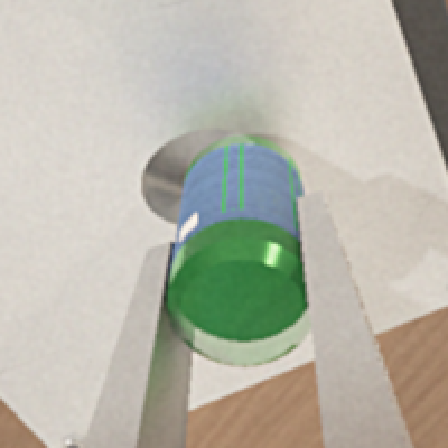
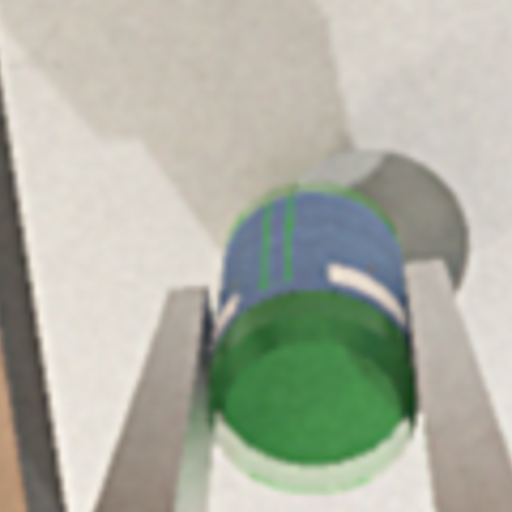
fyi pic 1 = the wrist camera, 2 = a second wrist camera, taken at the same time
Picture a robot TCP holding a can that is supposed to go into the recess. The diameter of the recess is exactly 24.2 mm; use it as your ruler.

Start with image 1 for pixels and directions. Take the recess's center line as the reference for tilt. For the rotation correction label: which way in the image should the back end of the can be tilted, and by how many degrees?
Right, 8°
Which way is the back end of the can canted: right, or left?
It's canted left.
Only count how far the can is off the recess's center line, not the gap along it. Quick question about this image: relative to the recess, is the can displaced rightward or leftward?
It's displaced rightward.
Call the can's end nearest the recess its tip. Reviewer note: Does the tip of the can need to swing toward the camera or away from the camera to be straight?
The tip needs to swing 14° toward the camera.
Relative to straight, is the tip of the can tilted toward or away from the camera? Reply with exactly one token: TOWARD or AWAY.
AWAY
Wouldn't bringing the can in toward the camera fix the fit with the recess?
No
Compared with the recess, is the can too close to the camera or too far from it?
Too close
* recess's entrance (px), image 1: (205, 180)
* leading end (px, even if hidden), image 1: (243, 183)
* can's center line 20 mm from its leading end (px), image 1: (243, 247)
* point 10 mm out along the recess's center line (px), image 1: (212, 218)
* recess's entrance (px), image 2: (372, 245)
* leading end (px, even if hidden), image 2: (312, 254)
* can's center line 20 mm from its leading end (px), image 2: (312, 338)
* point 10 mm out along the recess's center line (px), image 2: (365, 263)
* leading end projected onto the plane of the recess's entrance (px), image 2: (316, 247)
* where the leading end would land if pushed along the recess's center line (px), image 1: (239, 167)
